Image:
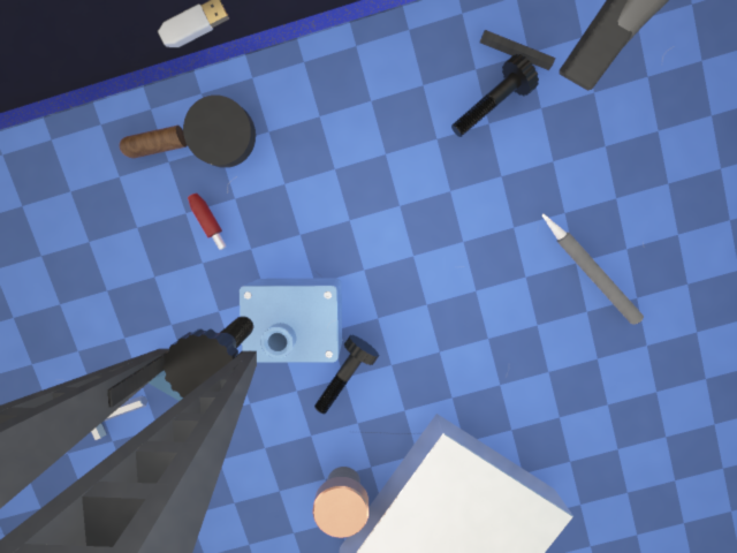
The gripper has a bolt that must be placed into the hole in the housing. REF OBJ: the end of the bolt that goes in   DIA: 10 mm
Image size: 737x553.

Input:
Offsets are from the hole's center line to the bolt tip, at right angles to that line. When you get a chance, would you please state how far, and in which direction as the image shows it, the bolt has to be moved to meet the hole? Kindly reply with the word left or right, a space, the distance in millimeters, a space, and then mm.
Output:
right 5.4 mm
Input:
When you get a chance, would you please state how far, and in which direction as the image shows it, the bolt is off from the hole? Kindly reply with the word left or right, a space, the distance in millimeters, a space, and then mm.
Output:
left 5.4 mm
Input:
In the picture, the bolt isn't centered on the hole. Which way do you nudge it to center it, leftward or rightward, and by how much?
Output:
Rightward, 5.4 mm
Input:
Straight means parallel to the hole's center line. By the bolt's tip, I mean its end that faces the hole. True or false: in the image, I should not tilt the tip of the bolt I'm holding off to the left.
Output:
True
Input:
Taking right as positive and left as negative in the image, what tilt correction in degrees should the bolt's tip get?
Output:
2°
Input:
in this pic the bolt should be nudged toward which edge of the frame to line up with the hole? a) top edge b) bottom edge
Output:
b
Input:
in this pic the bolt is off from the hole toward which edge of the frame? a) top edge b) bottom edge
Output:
a
